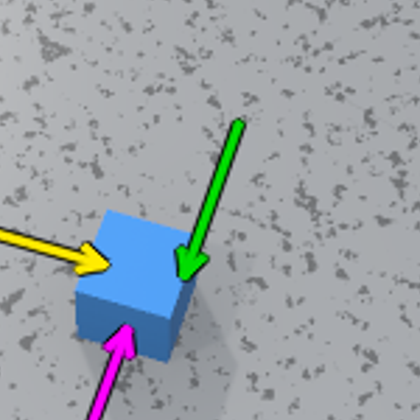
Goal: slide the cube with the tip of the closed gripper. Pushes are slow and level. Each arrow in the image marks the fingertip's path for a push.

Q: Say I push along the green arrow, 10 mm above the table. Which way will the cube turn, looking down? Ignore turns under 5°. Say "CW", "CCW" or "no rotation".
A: CW
